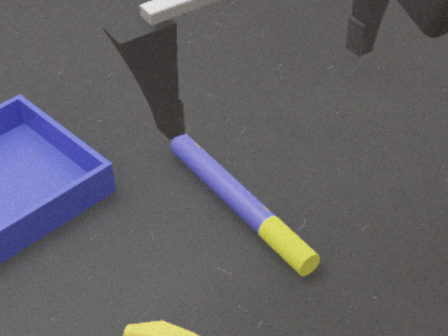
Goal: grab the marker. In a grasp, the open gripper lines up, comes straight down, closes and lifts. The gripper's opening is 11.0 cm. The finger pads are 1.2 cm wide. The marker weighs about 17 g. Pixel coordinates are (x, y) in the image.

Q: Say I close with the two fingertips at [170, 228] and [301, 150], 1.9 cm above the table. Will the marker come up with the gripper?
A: No
